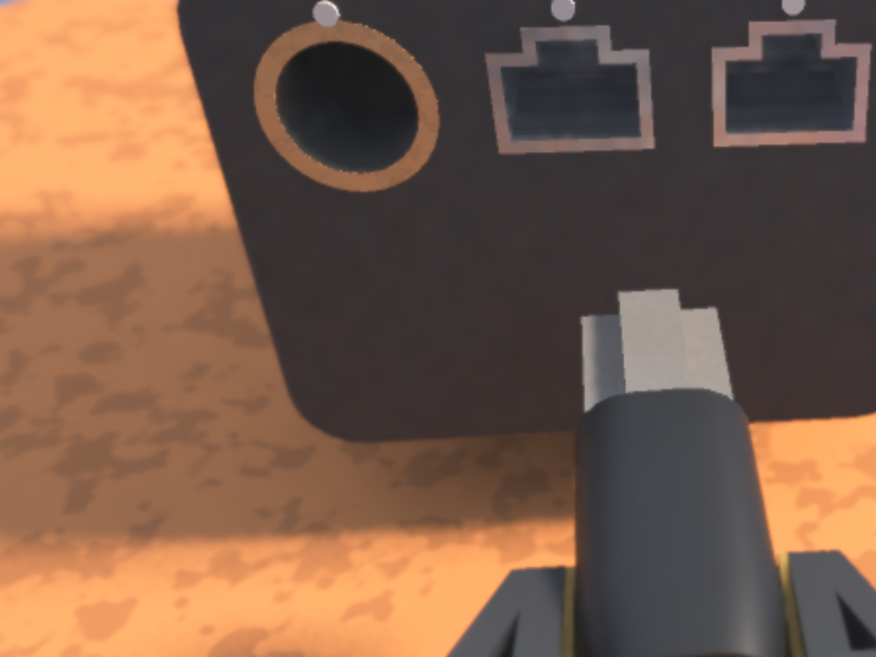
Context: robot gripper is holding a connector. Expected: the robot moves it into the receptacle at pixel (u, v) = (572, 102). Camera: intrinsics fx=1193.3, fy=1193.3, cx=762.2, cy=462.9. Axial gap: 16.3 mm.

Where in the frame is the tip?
[651, 342]
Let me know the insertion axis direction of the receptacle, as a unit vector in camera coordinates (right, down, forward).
[-0.09, -0.63, 0.77]
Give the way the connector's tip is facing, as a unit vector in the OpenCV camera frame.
[-0.13, -0.65, 0.75]
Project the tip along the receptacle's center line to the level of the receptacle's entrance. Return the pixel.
[647, 251]
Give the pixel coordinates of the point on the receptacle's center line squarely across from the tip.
[566, 183]
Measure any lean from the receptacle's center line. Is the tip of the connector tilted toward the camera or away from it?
toward
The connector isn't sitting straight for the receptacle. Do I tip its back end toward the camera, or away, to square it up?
Toward
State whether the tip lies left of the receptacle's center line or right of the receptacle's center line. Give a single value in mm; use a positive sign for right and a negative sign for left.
7.2
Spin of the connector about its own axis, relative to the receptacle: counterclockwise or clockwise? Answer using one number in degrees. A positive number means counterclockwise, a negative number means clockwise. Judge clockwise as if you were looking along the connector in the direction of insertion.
0.0
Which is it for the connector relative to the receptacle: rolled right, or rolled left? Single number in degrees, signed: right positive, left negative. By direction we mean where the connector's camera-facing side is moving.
0.0
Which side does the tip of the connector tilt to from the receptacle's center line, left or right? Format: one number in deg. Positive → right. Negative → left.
-2.4
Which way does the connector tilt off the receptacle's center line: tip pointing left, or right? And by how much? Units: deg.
left, 2.4 deg
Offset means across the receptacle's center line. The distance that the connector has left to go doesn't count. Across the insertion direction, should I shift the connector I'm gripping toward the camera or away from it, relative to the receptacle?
I should shift it toward the camera.
